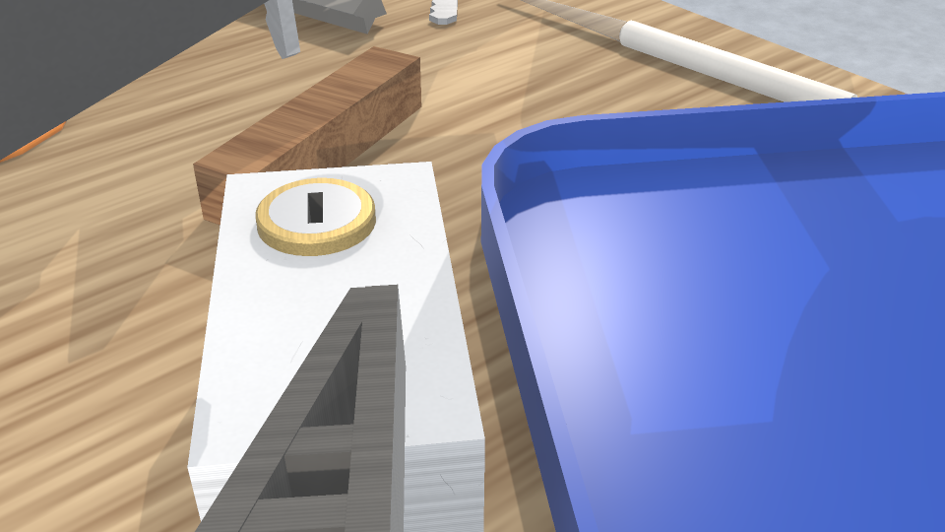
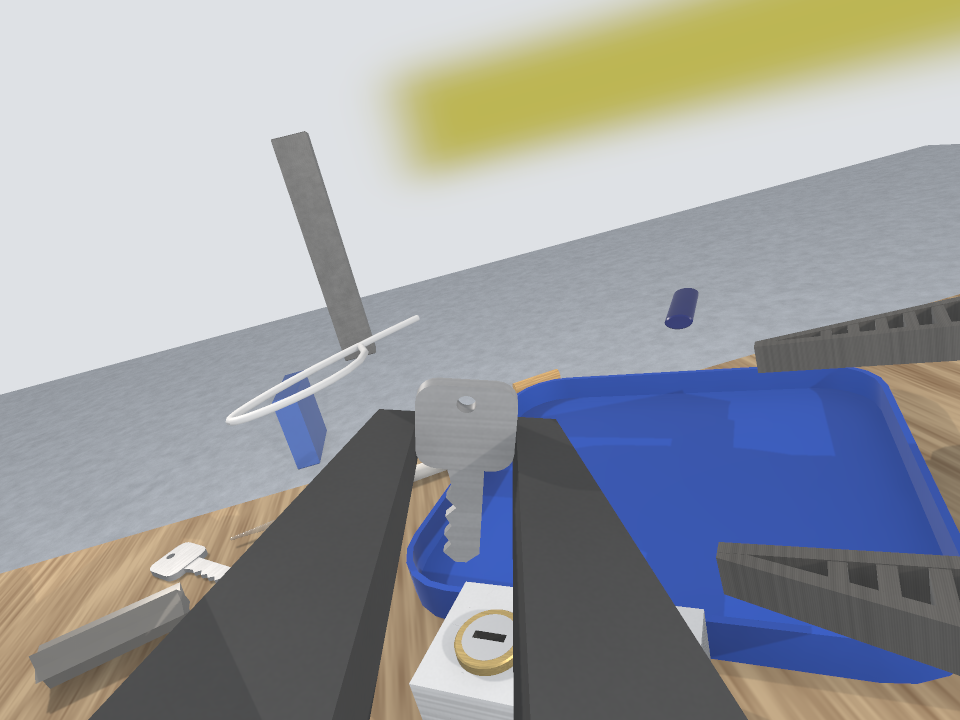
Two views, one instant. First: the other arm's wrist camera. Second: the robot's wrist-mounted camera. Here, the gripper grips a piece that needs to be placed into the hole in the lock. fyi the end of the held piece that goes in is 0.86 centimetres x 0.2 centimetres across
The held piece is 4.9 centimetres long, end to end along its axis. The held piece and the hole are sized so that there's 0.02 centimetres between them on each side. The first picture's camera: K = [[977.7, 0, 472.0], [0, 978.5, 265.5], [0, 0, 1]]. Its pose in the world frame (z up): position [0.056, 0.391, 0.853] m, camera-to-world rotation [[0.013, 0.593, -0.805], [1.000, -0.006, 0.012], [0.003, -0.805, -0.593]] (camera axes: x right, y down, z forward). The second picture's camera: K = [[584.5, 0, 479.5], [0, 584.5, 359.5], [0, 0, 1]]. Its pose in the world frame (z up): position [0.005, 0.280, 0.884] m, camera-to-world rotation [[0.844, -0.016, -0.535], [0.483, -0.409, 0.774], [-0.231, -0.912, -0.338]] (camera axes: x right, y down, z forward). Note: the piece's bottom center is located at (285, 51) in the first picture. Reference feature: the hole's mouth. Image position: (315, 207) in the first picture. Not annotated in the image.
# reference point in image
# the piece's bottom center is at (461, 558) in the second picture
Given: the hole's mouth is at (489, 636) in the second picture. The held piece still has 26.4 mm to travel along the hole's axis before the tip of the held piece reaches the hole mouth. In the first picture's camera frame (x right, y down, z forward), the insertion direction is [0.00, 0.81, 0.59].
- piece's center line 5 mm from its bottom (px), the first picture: (280, 23)
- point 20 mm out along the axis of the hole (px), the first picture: (302, 92)
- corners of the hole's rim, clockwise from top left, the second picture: (475, 630), (506, 635), (503, 642), (471, 637)
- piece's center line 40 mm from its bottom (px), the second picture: (466, 419)
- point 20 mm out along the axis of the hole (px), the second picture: (470, 574)
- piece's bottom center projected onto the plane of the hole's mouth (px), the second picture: (486, 641)
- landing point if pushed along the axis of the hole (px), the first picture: (304, 207)
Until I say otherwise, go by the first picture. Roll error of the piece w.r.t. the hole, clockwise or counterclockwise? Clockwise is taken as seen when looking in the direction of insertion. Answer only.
counterclockwise
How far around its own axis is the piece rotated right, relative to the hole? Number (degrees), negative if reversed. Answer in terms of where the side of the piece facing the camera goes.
20
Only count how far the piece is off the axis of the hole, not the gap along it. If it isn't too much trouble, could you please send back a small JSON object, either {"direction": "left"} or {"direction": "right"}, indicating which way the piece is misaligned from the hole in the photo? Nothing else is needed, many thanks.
{"direction": "left"}
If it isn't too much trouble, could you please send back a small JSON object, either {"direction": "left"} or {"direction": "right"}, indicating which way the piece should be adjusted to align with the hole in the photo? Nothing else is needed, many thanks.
{"direction": "right"}
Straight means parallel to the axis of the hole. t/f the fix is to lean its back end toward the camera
false
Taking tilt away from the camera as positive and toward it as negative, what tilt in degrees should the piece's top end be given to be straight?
+18°
